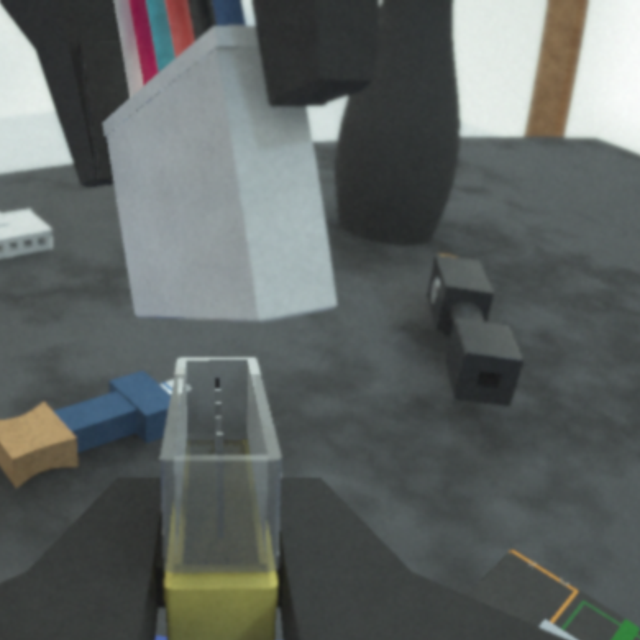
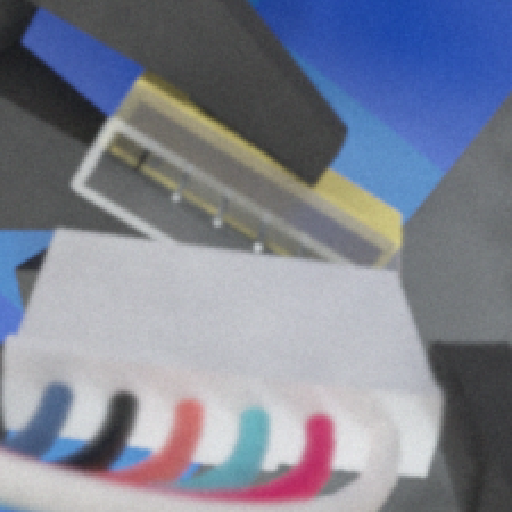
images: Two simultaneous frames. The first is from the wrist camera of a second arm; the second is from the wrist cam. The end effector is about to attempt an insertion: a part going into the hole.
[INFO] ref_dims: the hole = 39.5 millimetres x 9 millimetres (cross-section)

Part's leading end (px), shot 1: [218, 313]
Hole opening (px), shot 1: [218, 397]
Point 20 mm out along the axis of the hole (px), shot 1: [218, 230]
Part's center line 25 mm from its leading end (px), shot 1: [185, 104]
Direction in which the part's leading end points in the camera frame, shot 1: [0.15, 0.97, 0.19]
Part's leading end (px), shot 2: [222, 282]
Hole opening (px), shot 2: [235, 240]
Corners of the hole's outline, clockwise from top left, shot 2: [115, 128], [388, 296], [347, 345], [82, 184]
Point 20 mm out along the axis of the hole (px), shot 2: [207, 328]
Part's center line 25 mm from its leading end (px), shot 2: [222, 399]
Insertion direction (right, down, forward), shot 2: [0.17, -0.44, 0.88]
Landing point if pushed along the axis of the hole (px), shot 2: [236, 240]
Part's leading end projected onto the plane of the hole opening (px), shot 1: [218, 397]
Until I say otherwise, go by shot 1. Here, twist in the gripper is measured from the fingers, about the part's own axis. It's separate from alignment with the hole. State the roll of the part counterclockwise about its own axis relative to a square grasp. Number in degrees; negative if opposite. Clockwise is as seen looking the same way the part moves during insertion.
-8
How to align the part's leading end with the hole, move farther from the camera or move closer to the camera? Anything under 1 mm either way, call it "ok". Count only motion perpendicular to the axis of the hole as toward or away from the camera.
ok
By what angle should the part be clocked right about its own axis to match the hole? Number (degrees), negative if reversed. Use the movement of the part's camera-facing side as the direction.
-23
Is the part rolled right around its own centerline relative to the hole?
Yes
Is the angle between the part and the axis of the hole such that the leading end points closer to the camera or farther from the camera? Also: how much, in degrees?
Closer, 6°
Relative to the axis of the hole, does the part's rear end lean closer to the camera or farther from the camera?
Farther
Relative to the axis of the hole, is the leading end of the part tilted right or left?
Right
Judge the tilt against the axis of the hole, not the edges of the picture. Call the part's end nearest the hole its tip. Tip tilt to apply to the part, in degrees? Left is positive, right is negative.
+9°
